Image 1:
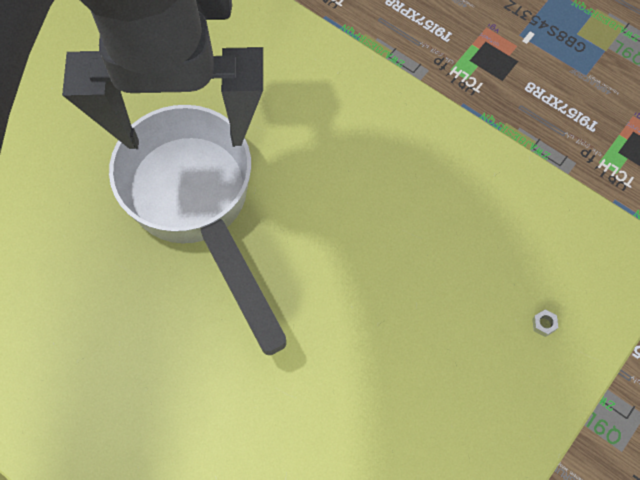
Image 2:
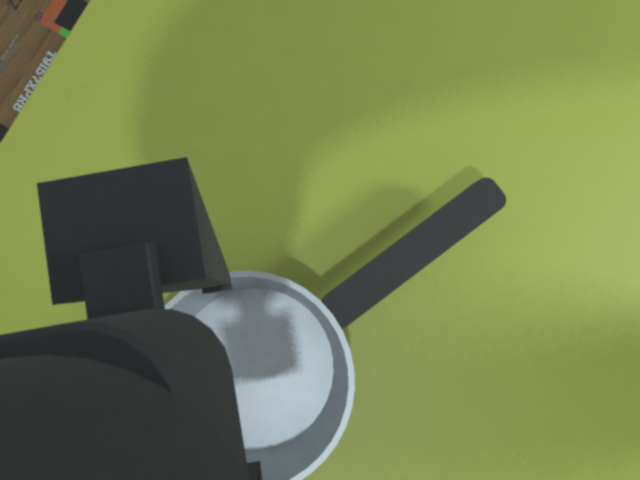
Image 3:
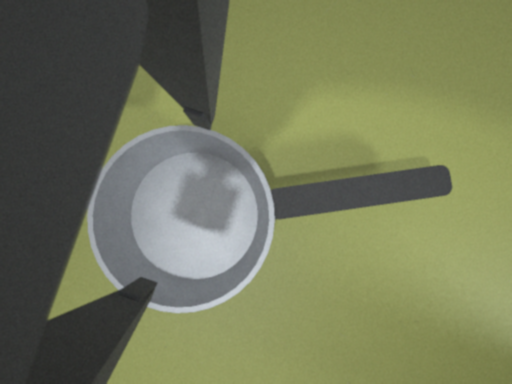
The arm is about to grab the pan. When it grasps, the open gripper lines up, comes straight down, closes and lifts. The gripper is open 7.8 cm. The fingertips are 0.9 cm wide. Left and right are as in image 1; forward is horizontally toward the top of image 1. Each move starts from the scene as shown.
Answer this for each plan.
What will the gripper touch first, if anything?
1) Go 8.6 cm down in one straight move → The pan
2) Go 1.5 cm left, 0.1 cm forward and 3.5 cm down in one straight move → Nothing
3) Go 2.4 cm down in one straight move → Nothing
